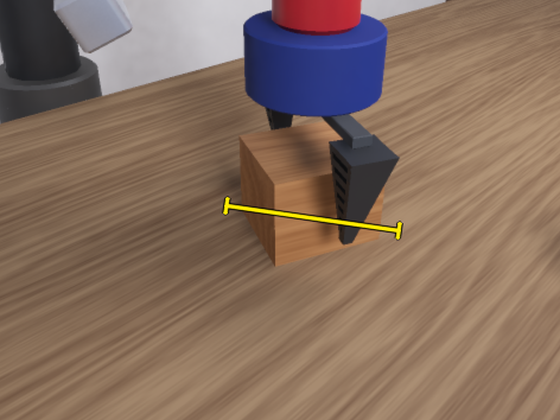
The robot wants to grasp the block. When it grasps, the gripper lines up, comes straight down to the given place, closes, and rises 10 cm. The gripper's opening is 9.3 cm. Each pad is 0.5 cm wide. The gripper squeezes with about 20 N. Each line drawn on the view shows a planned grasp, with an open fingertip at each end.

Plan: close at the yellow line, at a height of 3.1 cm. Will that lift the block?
No
